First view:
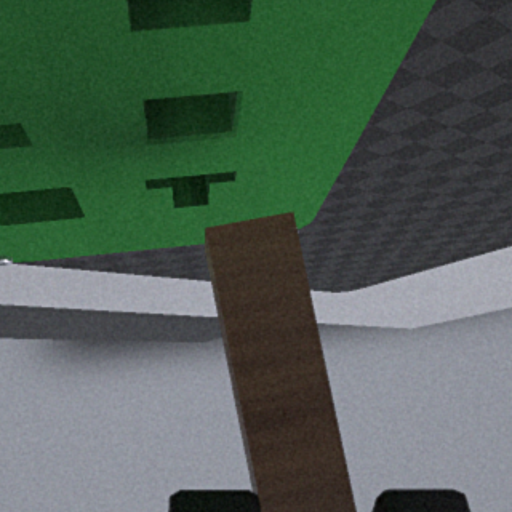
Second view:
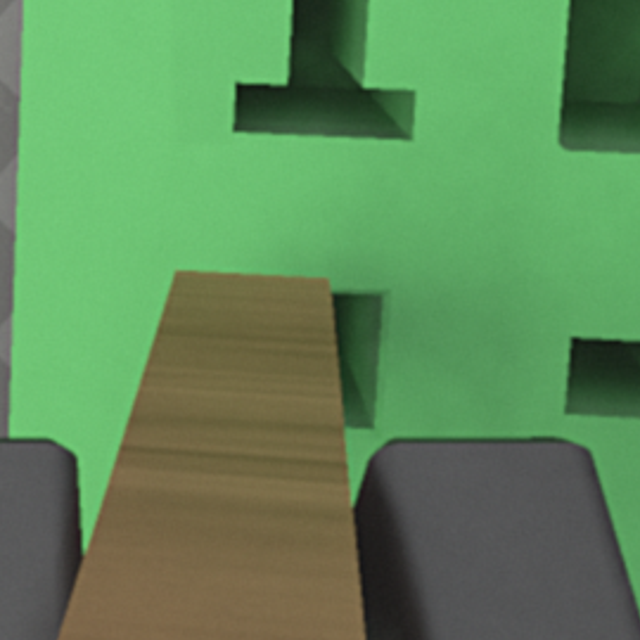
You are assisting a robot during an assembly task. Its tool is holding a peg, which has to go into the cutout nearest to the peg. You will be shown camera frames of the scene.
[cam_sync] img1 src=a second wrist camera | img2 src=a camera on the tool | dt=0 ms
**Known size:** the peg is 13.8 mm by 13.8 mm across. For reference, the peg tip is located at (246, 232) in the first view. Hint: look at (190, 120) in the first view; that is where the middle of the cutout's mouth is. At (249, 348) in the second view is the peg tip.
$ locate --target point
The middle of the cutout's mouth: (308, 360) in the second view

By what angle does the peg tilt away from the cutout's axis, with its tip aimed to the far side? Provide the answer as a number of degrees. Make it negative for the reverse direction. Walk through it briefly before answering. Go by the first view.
If it were straight, the peg would be seen about 74° from end-on
It's seen about 75° from end-on
Its tail end leans 75 - 74 = 1° to the far side, so its tip points to the near side
Final answer: -1
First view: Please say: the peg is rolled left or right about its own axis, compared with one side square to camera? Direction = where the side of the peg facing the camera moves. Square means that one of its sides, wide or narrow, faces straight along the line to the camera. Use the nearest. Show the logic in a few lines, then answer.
Across its tip, its midline runs from (204, 239) to (287, 224)
Square to the camera, that would run from (205, 240) to (288, 222)
So it's rolled about 7° right
Final answer: right
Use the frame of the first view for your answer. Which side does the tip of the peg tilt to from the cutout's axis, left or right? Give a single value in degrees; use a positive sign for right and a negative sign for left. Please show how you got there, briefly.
Tip at (246, 232)
30 mm back along its center line: (283, 413)
If it were straight, that would be at (269, 415)
The difference has a component of 14.6 px right
At about 6.32 px/mm, that's 14.6 / 6.32 = 2.3 mm
Its tail end leans asin(2.3 / 30) = 4° that way, so its tip points left
Final answer: -4
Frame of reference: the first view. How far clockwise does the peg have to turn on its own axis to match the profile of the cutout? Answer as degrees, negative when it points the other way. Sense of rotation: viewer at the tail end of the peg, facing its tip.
1
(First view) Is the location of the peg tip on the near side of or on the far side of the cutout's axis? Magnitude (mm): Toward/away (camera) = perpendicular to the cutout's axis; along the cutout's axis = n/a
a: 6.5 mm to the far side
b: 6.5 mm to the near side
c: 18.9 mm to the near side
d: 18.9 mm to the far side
a
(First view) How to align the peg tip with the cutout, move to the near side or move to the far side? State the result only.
near side
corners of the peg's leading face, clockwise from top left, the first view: (205, 227), (293, 211), (282, 235), (204, 250)
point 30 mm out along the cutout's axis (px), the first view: (212, 307)
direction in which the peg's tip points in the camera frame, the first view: [-0.19, -0.98, 0.09]
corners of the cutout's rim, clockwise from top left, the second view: (242, 289), (384, 296), (375, 432), (234, 423)
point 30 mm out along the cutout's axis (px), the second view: (340, 464)
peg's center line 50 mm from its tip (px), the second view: (229, 553)
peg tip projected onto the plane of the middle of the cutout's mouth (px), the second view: (239, 300)
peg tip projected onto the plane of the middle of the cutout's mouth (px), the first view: (234, 132)
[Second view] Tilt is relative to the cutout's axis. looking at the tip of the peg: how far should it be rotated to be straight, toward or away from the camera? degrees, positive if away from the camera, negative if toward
-2°
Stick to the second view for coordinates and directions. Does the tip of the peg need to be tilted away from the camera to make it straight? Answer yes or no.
no
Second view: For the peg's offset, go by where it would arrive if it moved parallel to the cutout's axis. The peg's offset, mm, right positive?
-5.2 mm
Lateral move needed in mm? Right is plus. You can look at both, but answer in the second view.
5.2 mm
